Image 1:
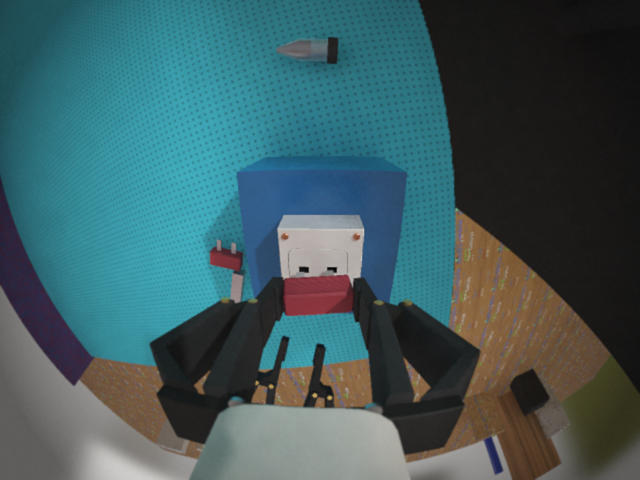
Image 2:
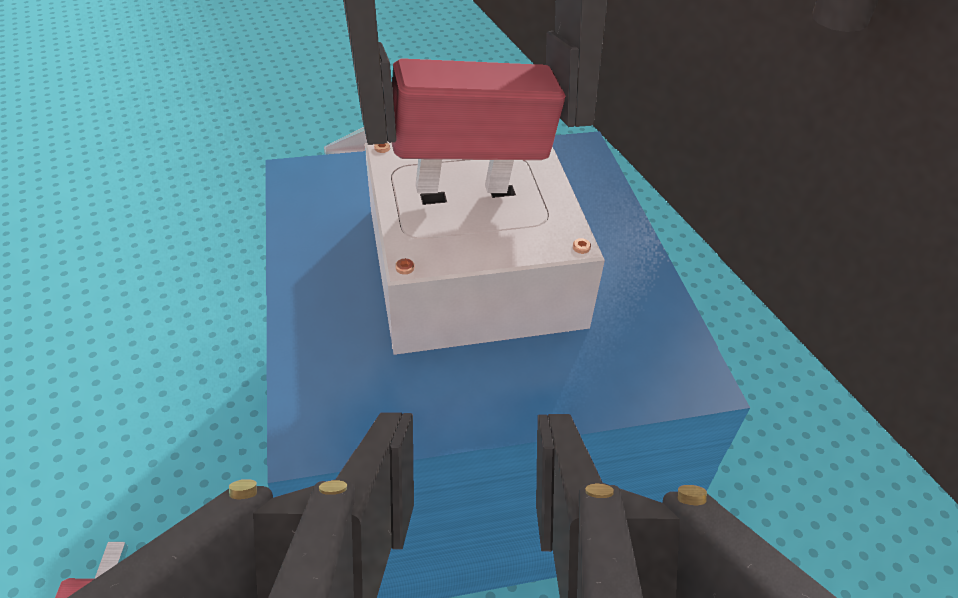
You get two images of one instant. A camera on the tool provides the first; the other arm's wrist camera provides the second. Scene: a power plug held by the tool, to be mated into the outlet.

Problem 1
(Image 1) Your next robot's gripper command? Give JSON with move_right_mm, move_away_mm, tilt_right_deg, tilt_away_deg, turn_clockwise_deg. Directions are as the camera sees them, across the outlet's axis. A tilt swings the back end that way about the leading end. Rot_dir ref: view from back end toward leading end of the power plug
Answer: {"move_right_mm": 2.4, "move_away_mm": -1.3, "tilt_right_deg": -7, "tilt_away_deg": 1, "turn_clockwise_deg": 0}
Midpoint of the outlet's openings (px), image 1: [317, 269]
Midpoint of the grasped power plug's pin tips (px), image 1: [314, 273]
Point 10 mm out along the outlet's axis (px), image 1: [317, 277]
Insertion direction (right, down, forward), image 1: [0.02, -0.43, 0.90]
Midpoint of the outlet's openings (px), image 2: [468, 195]
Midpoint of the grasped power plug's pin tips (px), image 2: [461, 190]
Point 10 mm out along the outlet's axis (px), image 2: [468, 169]
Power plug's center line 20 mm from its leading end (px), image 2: [470, 135]
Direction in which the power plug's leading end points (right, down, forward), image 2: [-0.15, 0.69, 0.70]
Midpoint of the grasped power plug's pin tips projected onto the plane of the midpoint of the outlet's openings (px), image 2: [461, 198]
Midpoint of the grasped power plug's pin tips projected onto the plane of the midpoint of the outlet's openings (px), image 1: [314, 271]
